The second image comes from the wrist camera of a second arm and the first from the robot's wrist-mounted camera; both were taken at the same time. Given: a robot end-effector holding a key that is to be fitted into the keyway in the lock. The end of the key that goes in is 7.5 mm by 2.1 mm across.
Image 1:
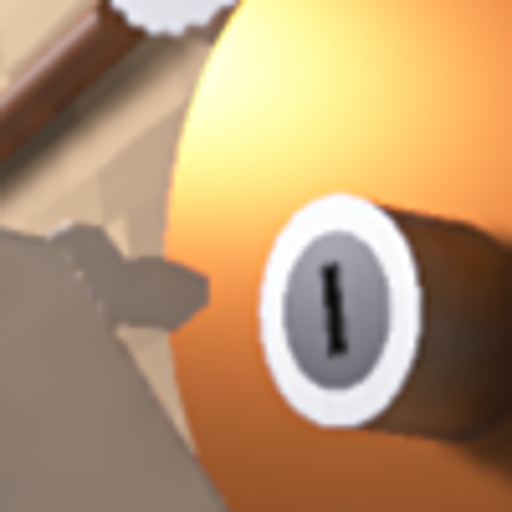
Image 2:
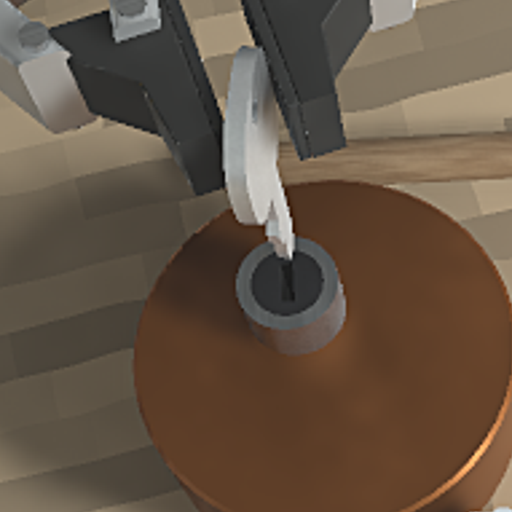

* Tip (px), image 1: x=201, y=290
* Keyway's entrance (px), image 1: x=334, y=309
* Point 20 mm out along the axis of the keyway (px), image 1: x=127, y=273
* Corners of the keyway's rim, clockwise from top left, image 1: x=320, y=266, x=339, y=260, x=348, y=354, x=329, y=357
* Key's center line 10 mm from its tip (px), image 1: x=95, y=272
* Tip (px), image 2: x=286, y=252
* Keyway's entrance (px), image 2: x=287, y=282
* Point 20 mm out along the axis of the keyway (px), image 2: x=268, y=230
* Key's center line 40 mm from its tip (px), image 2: x=249, y=128
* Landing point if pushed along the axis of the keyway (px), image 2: x=296, y=282
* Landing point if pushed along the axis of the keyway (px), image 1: x=320, y=310
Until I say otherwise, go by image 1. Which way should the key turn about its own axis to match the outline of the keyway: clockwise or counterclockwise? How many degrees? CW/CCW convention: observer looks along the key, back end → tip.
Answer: Counterclockwise, 9°
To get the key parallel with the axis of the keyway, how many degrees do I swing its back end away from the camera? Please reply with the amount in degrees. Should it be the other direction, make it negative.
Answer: -1
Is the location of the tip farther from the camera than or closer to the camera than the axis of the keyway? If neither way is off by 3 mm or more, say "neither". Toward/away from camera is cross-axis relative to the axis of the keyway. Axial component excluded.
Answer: neither
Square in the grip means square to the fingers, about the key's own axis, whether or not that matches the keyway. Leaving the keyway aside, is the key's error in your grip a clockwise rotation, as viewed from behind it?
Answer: Yes
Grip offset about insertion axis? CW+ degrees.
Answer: +25°
